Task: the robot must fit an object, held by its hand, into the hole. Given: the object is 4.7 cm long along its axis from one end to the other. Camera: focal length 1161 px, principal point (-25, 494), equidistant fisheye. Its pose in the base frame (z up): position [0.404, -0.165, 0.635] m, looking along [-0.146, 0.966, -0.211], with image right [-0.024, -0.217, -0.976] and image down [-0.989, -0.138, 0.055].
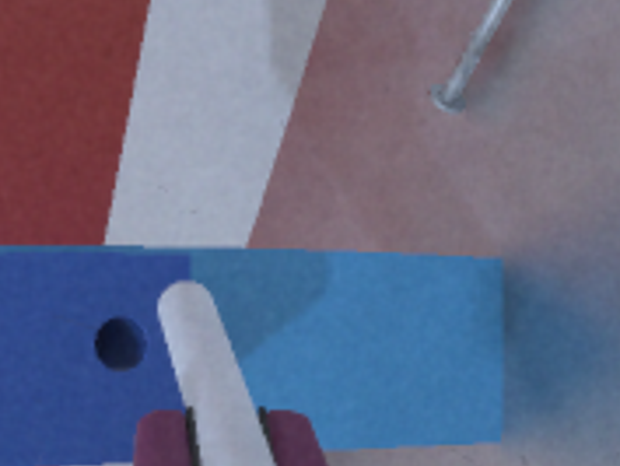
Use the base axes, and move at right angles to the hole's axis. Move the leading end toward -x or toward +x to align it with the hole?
-x
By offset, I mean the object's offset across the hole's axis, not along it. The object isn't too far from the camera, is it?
Yes, it is.
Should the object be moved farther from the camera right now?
No
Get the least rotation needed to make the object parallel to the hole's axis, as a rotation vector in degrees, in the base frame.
[12, 0, 27]
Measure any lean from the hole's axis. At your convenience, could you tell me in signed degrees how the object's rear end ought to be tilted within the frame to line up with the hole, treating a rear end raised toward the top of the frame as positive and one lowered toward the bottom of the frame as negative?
+27°
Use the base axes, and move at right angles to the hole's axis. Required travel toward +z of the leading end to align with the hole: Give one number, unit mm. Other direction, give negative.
+2
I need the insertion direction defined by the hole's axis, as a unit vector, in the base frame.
[0.00, 1.00, 0.00]
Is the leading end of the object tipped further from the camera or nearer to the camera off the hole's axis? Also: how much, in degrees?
further, 13 deg
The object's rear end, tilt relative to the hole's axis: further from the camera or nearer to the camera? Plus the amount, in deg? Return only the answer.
nearer, 13 deg
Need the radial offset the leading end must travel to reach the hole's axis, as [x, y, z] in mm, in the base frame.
[-4.4, 0.0, 2.4]
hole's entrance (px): (121, 344)
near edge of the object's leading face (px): (158, 303)
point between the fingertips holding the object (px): (222, 422)
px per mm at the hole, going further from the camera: 7.6
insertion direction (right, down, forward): [-0.22, -0.14, 0.97]
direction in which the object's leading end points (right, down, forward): [0.00, -0.58, 0.81]
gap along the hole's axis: 15 mm
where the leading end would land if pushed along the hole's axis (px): (139, 308)
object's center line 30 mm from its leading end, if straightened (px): (316, 303)
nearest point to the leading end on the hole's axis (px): (166, 346)
